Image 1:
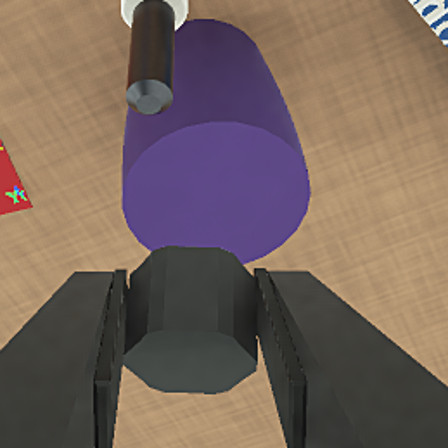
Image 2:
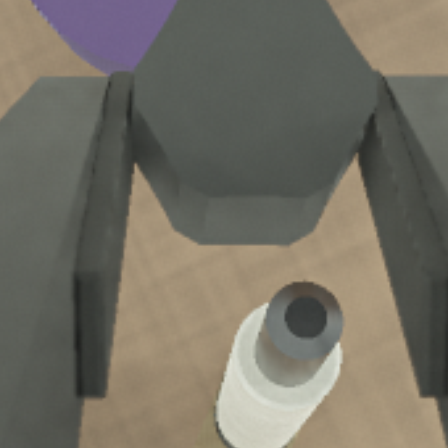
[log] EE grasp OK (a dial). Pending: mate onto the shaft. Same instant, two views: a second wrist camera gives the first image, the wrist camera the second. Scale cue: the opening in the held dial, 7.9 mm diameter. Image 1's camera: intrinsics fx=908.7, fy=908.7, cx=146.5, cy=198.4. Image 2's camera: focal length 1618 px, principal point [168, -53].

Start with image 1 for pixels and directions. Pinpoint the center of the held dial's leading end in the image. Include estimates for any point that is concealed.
[192, 280]

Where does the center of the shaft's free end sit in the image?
[148, 104]

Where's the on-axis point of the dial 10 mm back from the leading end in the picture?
[190, 339]

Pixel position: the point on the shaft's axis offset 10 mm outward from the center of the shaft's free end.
[146, 148]

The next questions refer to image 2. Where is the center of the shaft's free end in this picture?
[306, 317]

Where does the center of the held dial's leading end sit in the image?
[242, 145]

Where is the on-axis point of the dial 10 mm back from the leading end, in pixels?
[251, 104]

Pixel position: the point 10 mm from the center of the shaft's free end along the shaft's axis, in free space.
[315, 300]

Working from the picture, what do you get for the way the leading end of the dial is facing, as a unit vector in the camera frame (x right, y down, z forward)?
[-0.03, 0.43, 0.90]

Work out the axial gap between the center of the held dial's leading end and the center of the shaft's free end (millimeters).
27.6 mm

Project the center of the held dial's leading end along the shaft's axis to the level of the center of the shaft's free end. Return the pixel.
[229, 217]

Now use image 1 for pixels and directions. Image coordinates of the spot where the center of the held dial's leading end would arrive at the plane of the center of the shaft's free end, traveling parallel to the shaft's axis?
[193, 149]

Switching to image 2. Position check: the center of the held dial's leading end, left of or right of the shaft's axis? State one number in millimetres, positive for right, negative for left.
-7.2

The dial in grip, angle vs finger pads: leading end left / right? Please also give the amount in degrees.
Left, 3 degrees

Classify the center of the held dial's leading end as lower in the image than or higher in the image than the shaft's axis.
Higher

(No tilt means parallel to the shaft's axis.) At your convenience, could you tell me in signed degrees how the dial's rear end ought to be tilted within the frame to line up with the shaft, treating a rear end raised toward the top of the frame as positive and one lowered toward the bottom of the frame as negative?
-3°

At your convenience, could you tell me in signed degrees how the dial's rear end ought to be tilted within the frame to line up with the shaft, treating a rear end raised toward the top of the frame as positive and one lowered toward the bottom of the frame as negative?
-3°

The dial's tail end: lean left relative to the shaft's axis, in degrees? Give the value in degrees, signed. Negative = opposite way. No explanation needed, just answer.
-2
